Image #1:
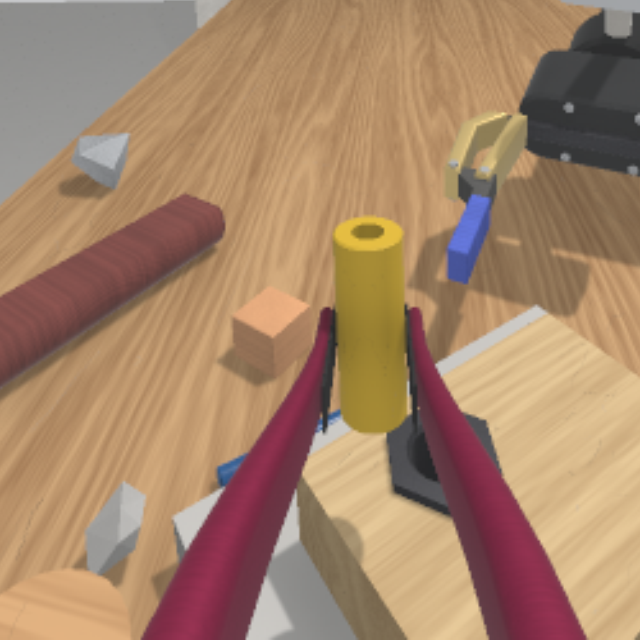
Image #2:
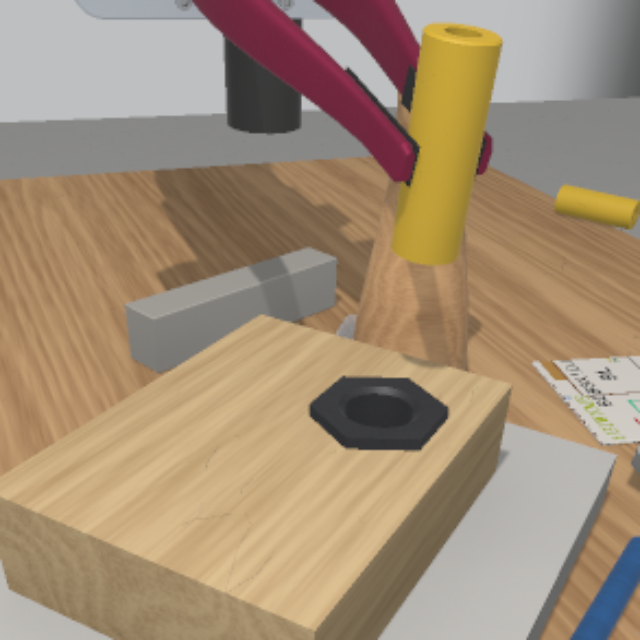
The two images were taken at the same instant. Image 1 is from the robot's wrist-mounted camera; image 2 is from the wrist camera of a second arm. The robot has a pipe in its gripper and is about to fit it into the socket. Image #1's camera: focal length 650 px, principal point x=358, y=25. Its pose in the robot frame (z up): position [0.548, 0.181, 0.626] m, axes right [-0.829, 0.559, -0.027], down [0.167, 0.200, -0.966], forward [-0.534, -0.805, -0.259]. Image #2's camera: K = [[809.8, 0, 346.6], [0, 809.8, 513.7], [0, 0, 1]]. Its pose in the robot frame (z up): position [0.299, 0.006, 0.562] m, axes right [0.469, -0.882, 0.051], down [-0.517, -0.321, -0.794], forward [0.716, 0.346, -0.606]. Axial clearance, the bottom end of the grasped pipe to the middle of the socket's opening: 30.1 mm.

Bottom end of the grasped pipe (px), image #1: x=373, y=408
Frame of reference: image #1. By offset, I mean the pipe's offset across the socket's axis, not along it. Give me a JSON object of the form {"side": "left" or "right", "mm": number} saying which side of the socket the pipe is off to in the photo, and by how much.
{"side": "left", "mm": 17.3}
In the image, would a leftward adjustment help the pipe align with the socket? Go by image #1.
No
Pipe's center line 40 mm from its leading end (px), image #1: x=368, y=253
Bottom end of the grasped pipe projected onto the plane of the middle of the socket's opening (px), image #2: x=412, y=365
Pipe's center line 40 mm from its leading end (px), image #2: x=458, y=62
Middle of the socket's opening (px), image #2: x=379, y=406
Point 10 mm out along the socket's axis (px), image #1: x=442, y=420
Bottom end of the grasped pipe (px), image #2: x=424, y=249
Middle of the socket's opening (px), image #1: x=442, y=450
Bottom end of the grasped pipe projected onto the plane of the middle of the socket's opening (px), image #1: x=376, y=505
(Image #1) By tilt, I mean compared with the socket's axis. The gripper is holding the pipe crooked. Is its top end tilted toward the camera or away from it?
away
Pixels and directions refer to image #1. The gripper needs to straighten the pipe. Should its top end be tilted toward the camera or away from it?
toward
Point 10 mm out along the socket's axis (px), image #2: x=382, y=368
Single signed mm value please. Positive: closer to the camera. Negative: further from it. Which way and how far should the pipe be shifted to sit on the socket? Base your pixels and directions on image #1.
-16.4
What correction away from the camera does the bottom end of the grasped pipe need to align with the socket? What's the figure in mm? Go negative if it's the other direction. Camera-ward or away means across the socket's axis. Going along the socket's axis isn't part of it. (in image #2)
-22.8
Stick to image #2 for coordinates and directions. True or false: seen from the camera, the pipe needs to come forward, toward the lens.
True
